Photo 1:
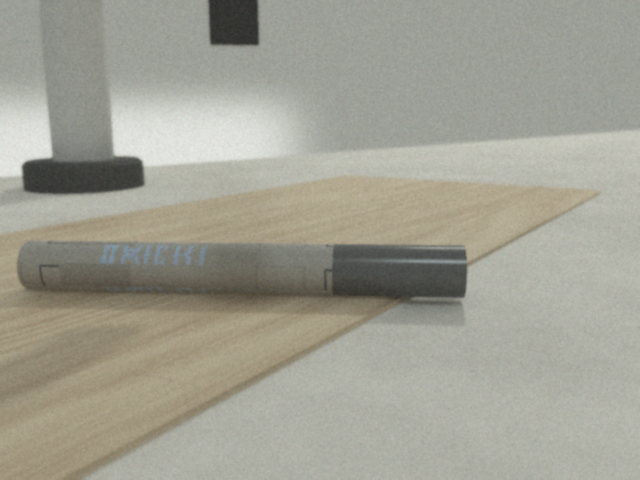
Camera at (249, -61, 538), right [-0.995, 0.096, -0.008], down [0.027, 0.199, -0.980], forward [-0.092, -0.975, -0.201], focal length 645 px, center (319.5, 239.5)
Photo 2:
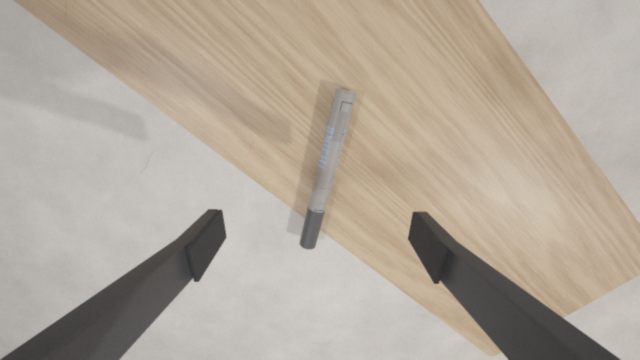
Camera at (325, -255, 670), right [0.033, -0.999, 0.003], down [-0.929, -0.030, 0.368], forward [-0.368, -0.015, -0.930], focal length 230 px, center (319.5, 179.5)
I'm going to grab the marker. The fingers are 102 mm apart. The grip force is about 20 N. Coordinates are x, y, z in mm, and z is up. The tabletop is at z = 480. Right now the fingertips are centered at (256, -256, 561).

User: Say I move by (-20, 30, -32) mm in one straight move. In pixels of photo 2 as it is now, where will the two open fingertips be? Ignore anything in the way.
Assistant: (202, 221) and (346, 223)

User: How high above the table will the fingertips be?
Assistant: 49 mm

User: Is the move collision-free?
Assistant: Yes.
